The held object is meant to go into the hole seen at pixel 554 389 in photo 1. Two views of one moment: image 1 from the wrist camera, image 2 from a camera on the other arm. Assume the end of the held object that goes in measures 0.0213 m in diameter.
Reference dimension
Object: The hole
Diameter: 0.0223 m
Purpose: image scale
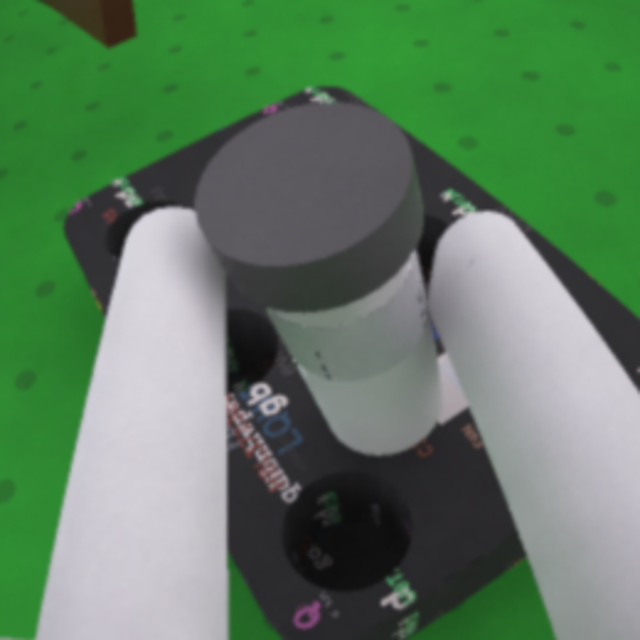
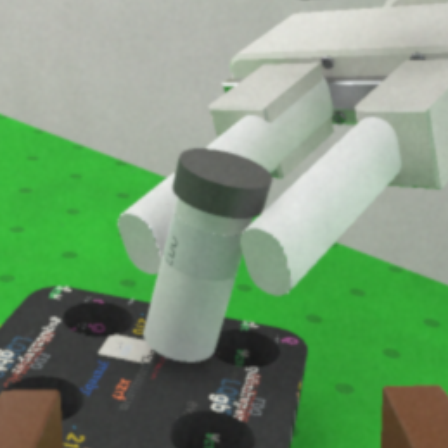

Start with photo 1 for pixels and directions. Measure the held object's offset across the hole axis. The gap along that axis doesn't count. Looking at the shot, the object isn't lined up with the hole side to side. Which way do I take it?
Right
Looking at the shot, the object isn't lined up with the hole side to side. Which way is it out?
Left
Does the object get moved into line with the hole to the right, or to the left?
right
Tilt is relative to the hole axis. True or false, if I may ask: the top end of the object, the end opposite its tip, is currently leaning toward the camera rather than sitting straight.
True
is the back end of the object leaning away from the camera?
no
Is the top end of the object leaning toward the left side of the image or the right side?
Left side
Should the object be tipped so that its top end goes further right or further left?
right
